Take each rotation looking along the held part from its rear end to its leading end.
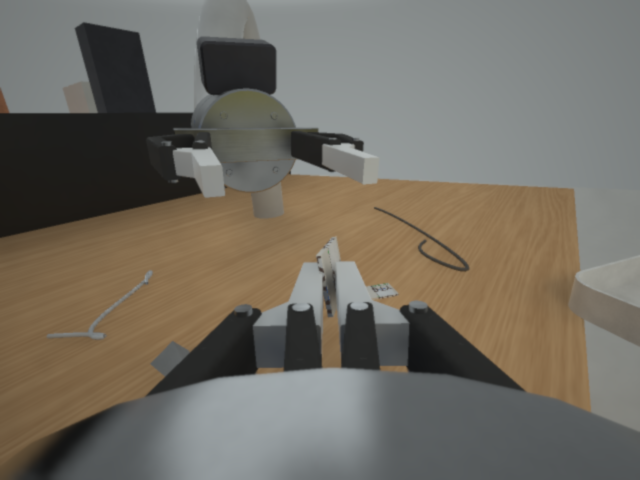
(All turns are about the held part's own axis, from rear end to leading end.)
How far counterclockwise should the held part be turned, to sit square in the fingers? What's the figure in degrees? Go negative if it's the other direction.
-9.1
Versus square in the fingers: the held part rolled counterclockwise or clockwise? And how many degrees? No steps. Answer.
9.1° counterclockwise
